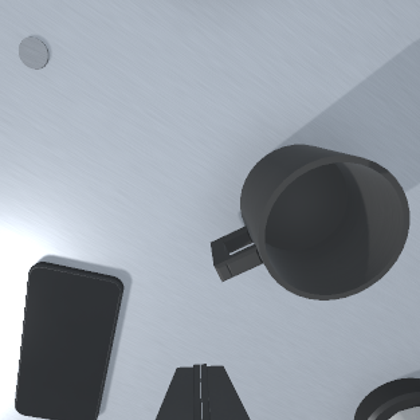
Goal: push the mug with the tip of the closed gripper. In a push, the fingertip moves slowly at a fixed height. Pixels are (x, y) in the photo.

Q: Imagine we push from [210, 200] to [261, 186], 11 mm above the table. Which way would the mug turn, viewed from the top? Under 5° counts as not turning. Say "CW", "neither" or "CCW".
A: CW
